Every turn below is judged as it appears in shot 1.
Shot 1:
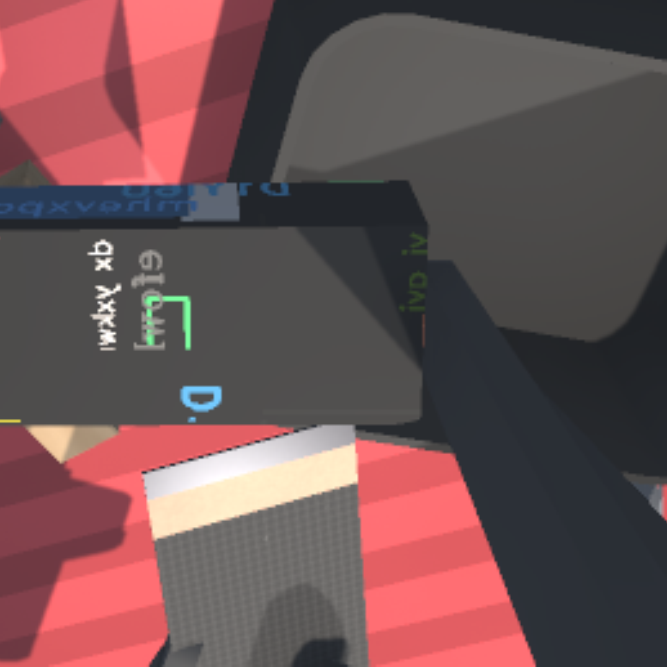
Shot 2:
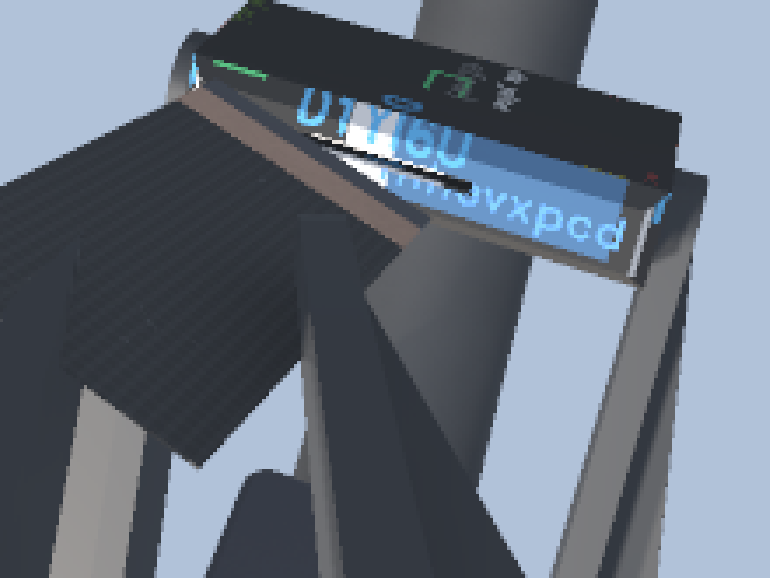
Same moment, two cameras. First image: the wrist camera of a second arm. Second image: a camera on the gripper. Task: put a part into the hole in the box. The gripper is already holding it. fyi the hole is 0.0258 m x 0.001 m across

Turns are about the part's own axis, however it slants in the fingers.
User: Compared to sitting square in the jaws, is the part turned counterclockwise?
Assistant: Yes
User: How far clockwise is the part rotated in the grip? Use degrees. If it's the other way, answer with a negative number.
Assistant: -29
